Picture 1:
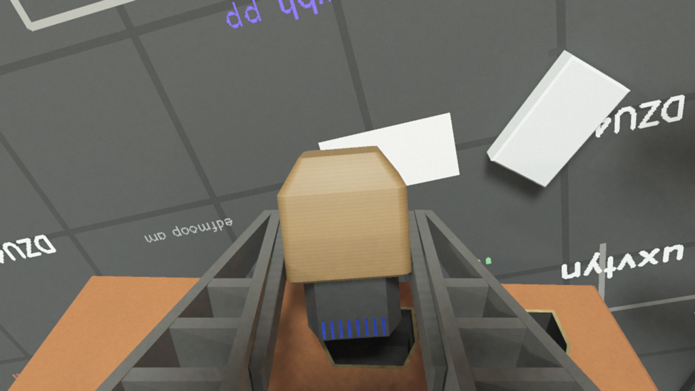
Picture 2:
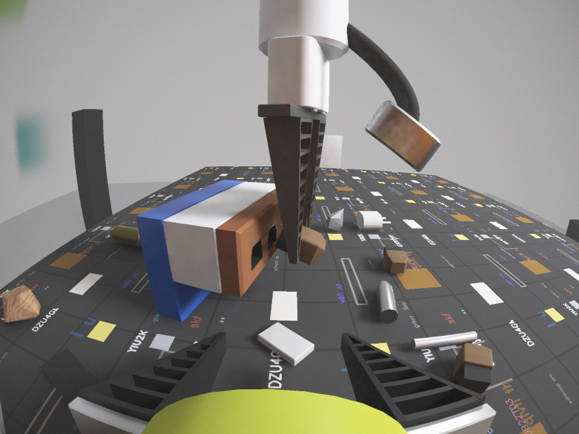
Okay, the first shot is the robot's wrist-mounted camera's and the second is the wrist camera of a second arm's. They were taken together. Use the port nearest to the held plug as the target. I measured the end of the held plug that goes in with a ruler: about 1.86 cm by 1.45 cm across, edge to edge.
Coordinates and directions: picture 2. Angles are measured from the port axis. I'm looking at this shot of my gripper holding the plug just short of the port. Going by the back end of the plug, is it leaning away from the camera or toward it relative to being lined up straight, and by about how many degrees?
Away from the camera, 13°

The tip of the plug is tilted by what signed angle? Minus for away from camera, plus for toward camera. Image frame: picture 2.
+13°

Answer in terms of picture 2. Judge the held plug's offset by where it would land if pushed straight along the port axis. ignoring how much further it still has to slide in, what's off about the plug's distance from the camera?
it's too far

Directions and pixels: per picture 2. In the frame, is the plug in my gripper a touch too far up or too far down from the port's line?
up

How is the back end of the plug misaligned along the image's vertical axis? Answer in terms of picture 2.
Tilted down

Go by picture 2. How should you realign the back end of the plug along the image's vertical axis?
Tilt it up

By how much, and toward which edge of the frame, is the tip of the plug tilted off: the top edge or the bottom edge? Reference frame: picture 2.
16° toward the top edge
